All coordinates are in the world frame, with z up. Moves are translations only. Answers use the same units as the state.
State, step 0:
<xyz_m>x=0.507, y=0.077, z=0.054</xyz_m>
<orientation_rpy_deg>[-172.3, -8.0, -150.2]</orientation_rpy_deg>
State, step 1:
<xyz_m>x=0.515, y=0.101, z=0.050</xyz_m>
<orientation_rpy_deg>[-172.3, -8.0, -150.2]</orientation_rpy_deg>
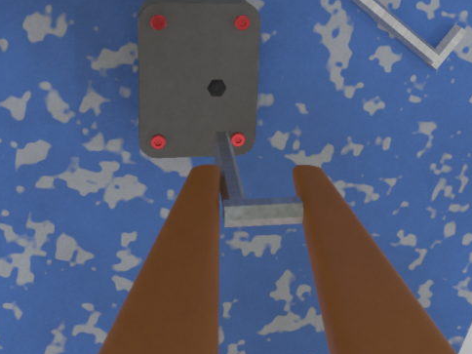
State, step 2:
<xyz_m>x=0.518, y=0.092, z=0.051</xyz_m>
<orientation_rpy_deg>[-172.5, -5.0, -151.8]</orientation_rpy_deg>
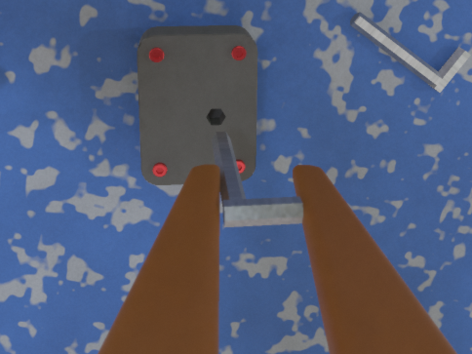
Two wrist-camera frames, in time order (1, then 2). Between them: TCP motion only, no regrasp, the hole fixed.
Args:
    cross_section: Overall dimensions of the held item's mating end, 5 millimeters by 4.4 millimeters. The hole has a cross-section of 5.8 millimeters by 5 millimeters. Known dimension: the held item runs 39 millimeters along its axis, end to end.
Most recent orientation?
[-172.5, -5.0, -151.8]
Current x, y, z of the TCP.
x=0.518, y=0.092, z=0.051
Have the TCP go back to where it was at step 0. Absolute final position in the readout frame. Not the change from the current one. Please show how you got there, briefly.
Now at x=0.518, y=0.092, z=0.051
Move by x=-0.011, y=-0.015, z=0.003
x: 0.518 - 0.011 = 0.507
y: 0.092 - 0.015 = 0.077
z: 0.051 + 0.003 = 0.054
Answer: x=0.507, y=0.077, z=0.054
